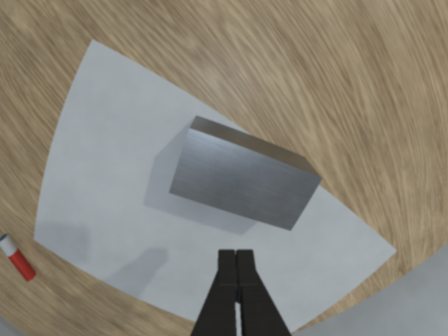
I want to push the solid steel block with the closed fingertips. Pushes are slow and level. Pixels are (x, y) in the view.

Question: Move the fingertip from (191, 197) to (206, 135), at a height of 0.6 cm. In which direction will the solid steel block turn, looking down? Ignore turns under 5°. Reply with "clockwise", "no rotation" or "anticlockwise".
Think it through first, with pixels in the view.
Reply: In the view, it goes mostly up.
The center of mass is at (244, 172). Projected to the push's height, it's at (242, 165).
The push's line passes left of the center of mass.
Pushing up, left of the center of mass, turns it clockwise.
Answer: clockwise
